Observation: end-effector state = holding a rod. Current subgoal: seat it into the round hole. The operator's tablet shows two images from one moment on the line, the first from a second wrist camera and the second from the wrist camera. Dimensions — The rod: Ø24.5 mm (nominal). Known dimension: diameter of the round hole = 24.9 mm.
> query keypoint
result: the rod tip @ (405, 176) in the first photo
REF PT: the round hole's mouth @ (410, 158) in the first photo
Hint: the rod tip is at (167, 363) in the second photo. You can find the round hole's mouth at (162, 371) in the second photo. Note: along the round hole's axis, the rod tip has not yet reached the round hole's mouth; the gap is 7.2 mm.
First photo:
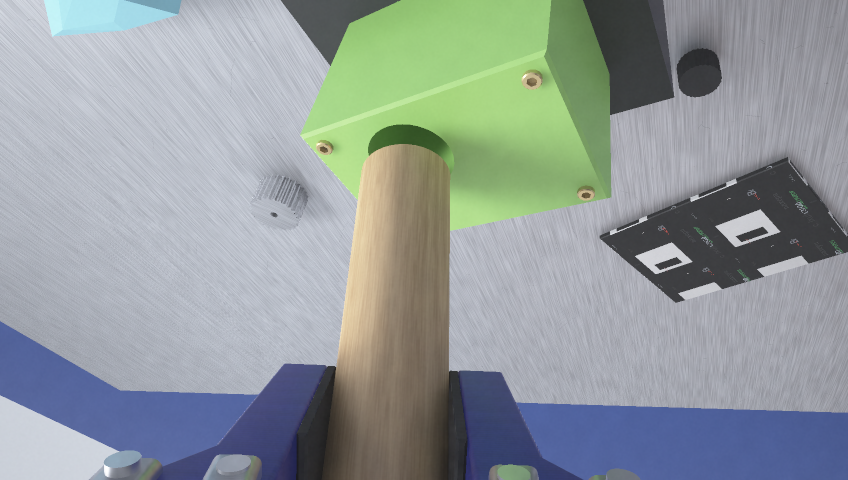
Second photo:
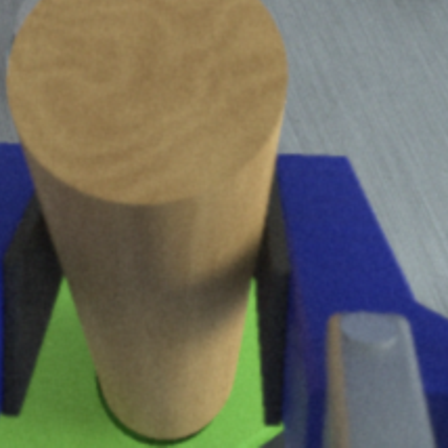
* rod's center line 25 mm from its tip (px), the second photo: (165, 326)
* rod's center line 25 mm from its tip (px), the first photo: (401, 250)
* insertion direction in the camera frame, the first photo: [0.17, -0.80, 0.58]
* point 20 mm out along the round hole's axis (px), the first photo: (396, 211)
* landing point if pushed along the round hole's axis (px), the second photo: (162, 371)
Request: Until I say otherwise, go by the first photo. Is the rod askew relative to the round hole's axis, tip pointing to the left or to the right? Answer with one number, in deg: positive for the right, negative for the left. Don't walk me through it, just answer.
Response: -8
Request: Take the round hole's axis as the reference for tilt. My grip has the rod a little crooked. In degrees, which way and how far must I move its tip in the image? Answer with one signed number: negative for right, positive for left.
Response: -8°
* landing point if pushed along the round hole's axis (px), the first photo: (410, 158)
